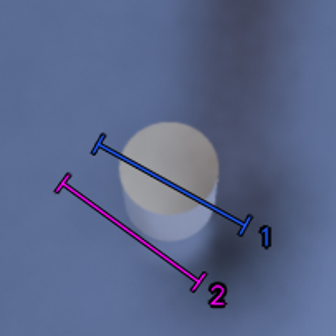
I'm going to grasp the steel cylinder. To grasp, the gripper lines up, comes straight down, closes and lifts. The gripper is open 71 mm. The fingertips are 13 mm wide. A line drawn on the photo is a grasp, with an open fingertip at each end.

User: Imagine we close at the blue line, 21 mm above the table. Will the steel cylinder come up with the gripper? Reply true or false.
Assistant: true
